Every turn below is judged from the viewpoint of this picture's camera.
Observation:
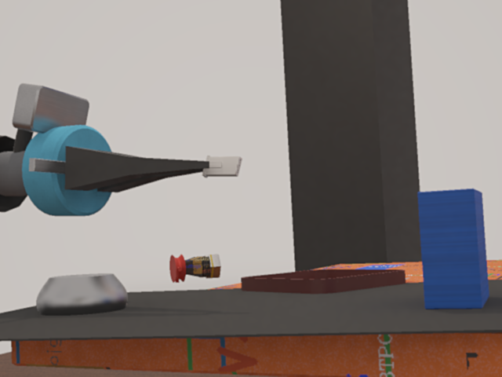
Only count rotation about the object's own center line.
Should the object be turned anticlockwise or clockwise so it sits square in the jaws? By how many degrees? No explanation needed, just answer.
21° anticlockwise
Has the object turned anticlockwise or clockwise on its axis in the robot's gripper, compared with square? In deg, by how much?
21° clockwise
